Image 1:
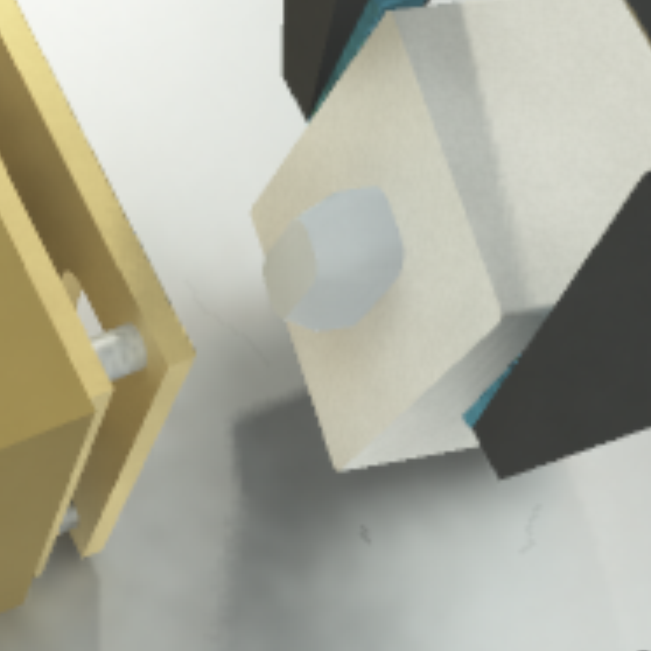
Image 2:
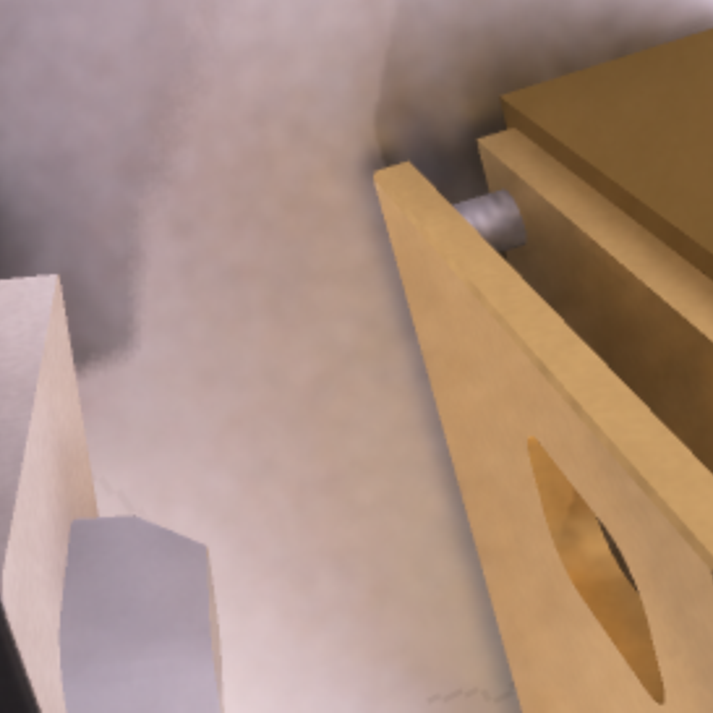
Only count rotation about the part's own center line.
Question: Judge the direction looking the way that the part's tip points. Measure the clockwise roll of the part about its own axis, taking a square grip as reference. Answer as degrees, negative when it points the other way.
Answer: -1
